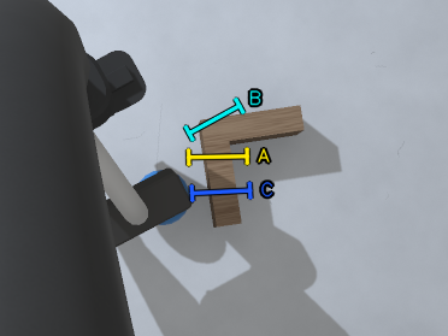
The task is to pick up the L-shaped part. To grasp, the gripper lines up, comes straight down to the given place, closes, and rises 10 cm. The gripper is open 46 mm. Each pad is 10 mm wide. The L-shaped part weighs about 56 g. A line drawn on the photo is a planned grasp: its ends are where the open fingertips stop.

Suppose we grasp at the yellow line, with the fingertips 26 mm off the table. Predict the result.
It's held firmly, and lifts cleanly.
